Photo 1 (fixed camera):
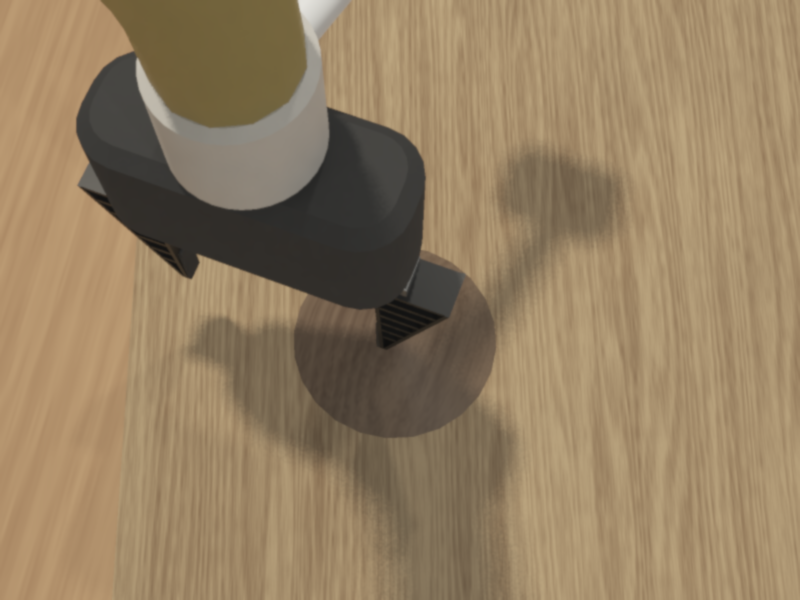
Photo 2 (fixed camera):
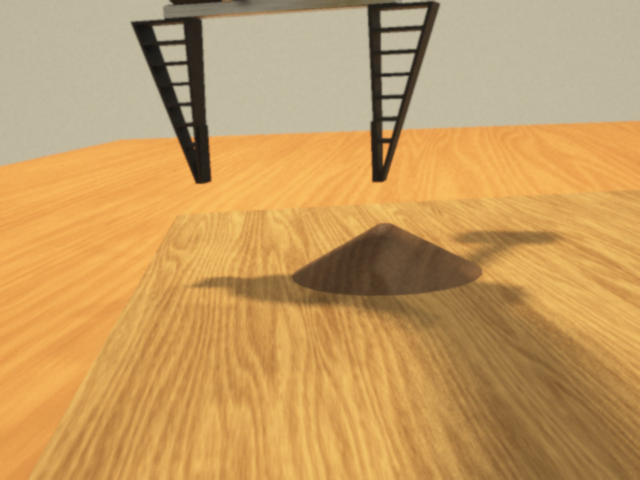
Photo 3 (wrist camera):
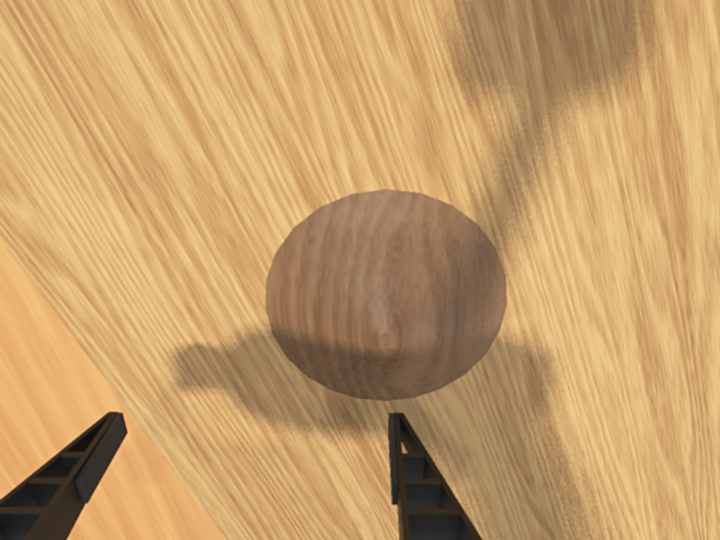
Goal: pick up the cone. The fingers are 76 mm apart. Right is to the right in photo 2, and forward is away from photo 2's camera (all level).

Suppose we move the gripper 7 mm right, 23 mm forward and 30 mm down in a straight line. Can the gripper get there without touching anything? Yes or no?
No
